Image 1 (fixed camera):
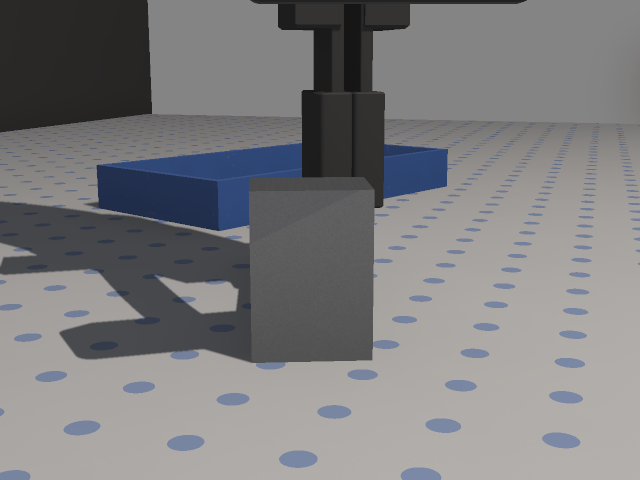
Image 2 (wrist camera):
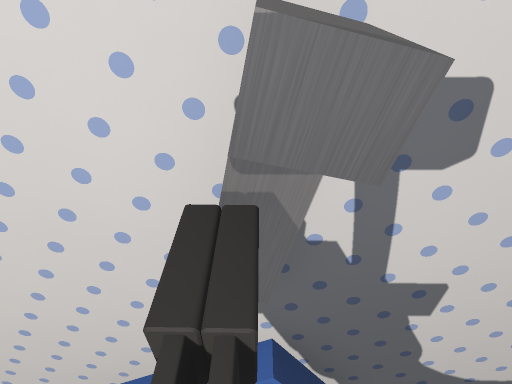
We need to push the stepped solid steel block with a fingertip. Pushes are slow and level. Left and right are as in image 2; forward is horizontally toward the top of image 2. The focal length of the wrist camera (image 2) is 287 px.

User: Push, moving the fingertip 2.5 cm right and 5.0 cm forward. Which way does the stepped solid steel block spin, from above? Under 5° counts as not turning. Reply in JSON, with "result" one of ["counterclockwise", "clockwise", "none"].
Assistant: {"result": "clockwise"}
